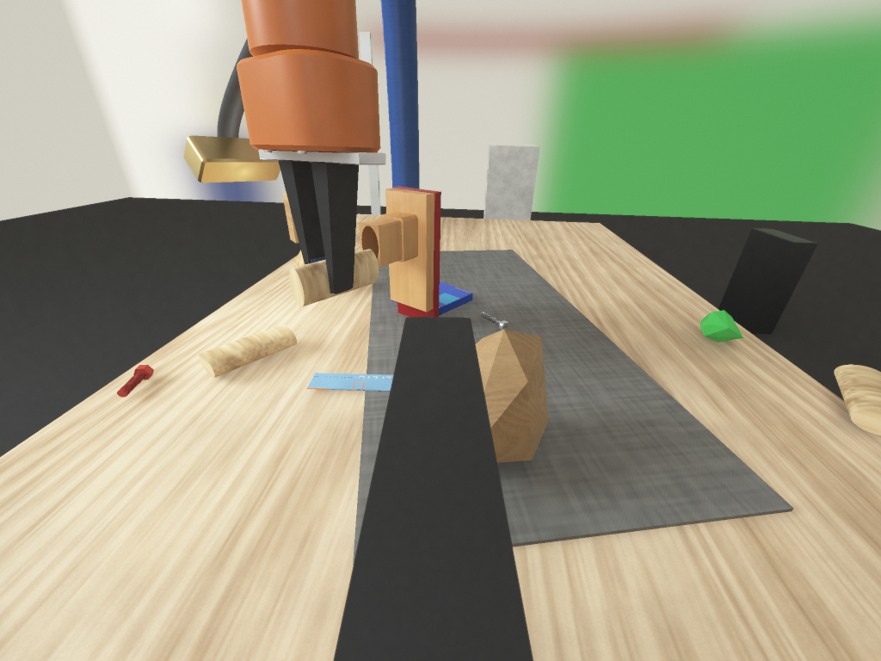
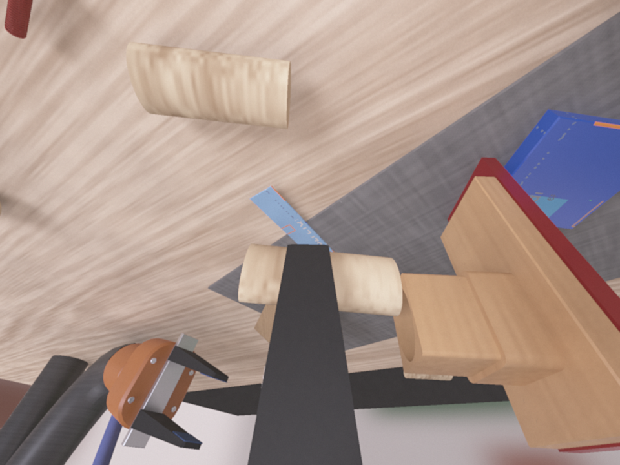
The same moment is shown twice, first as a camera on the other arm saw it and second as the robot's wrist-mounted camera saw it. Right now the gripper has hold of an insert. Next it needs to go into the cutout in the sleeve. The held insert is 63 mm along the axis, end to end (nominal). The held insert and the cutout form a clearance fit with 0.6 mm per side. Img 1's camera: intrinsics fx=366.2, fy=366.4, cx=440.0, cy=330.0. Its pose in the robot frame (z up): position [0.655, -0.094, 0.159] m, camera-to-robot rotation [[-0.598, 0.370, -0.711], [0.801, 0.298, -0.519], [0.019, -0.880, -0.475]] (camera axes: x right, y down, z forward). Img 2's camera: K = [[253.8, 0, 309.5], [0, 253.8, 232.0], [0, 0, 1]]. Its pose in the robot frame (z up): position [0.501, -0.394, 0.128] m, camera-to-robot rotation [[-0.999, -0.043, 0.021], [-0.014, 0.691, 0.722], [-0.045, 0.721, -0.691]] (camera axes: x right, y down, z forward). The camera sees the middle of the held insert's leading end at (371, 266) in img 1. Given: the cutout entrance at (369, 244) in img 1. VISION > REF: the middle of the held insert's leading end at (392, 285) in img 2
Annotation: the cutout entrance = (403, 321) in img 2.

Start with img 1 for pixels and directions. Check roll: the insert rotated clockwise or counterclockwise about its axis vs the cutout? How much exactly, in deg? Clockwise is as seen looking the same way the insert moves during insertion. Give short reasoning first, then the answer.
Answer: Across its tip, its midline runs from (370, 249) to (373, 282)
Matched to the cutout, that would run from (370, 249) to (372, 282)
So it's rolled about 1° counterclockwise
Final answer: Counterclockwise, 1°
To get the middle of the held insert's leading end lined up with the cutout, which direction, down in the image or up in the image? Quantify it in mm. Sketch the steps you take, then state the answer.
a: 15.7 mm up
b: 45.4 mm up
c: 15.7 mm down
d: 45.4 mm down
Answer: Tip at (371, 266), cutout at (369, 244)
Gap along the axis ≈ 0.9 mm
Pushed straight in, it lands at (372, 266)
Its miss has a component of 21.1 px down in the image
Scale that way ≈ 1.34 px/mm
Offset = 21.1 / 1.34 = 15.7 mm
Final answer: a
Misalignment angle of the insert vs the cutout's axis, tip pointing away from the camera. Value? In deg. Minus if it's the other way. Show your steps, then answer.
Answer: Tip at (371, 266)
50 mm back along its center line: (313, 283)
If it were straight, that would be at (317, 284)
The difference has a component of 3.3 px away from the camera
At about 0.8 px/mm, that's 3.3 / 0.8 = 4.1 mm
Its back end leans asin(4.1 / 50) = 5° that way, so its tip points towards the camera
Final answer: -5
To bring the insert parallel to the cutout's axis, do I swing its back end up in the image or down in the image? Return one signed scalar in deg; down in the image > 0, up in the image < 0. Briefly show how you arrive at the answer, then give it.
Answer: Tip at (371, 266)
50 mm back along its center line: (313, 283)
If it were straight, that would be at (317, 284)
The difference has a component of 2.5 px up in the image
At about 1.5 px/mm, that's 2.5 / 1.5 = 1.7 mm
Its back end leans asin(1.7 / 50) = 2° that way, so its tip points down in the image
Final answer: 2
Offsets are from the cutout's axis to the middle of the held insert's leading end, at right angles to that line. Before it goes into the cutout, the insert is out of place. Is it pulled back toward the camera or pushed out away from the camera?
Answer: Pushed out
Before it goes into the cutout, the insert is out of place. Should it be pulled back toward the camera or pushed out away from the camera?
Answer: Pulled back
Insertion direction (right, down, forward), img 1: [0.60, -0.37, 0.71]
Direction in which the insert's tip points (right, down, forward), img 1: [0.67, -0.34, 0.66]
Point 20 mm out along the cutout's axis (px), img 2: (351, 318)
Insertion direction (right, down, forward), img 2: [1.00, 0.04, -0.02]
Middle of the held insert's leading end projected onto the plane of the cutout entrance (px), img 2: (394, 285)
